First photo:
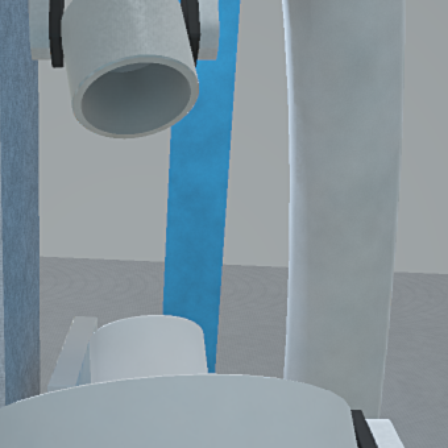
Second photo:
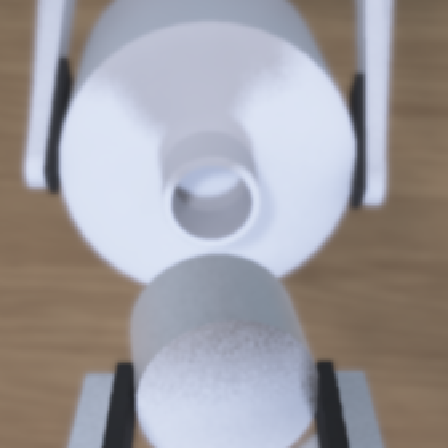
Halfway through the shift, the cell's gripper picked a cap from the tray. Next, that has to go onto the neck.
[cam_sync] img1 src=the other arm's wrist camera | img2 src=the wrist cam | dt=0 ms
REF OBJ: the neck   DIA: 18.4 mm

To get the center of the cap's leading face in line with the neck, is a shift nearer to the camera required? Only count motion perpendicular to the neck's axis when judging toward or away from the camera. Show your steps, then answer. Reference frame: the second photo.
The second photo: leading end at (212, 324), neck at (211, 203)
The first photo: leading end at (136, 100), neck at (146, 336)
Let g be the gap along the axis, d the offset away from the second photo's camera, and s the offset to the right in the second photo
s ≈ -1.5 mm
In the second photo it looks 17.0 mm out along the axis: 0.43 g + 0.9 d + 0.01 s = 17.0
In the first photo it looks 42.4 mm out along the axis: 0.93 g - 0.36 d + 0.05 s = 42.4
Solving: g = 44.7 mm, d = -2.5 mm
Answer: no
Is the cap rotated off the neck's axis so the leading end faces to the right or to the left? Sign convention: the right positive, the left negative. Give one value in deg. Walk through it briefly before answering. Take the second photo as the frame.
Leading end at (212, 324)
10 mm back along its center line: (221, 365)
If it were straight, that would be at (215, 365)
The difference has a component of 6.3 px to the right
At about 7.57 px/mm, that's 6.3 / 7.57 = 0.8 mm
Its tail end leans asin(0.8 / 10) = 5° that way, so its leading end points to the left
Answer: -5
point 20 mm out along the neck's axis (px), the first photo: (136, 227)
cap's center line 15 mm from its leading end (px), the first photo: (123, 35)
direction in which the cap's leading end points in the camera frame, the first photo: [0.16, 0.91, -0.38]
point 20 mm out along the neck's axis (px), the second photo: (216, 255)
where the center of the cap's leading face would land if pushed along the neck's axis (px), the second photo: (202, 192)
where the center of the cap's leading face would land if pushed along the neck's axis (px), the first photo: (157, 330)
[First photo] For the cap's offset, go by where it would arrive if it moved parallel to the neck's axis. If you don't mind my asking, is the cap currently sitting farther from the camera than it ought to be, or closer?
closer
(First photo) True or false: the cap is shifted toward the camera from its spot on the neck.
True
